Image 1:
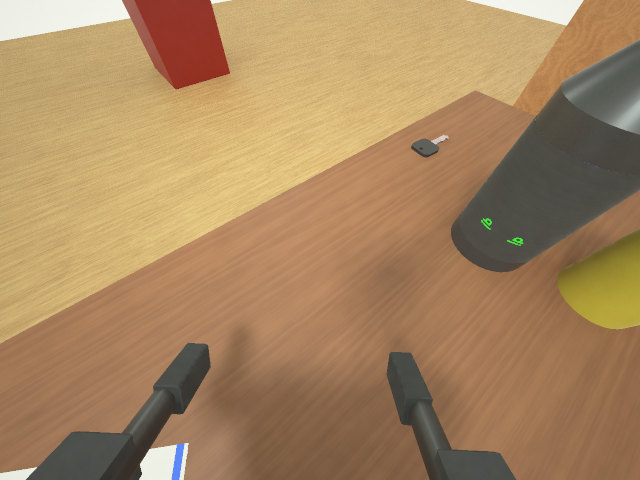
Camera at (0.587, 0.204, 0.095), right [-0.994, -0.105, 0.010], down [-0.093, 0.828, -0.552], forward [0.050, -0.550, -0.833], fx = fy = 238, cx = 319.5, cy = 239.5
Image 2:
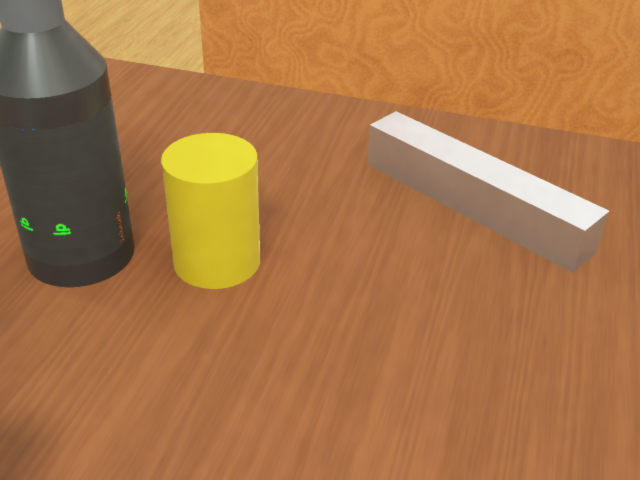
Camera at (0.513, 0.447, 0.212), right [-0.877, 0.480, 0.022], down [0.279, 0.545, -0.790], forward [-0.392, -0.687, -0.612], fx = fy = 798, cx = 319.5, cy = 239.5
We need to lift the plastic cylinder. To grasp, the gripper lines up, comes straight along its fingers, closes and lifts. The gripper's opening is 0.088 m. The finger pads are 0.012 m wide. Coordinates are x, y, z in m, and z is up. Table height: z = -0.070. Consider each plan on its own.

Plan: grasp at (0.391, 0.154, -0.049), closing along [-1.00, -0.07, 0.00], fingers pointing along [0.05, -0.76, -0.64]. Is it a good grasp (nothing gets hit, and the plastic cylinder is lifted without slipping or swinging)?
No.

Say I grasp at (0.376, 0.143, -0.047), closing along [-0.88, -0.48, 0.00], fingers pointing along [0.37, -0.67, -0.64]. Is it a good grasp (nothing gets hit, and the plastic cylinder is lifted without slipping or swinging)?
No.

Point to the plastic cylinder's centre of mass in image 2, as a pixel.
(213, 211)

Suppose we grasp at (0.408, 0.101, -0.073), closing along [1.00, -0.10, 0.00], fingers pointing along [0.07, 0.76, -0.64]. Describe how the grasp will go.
A finger hits the bottle on the way in.
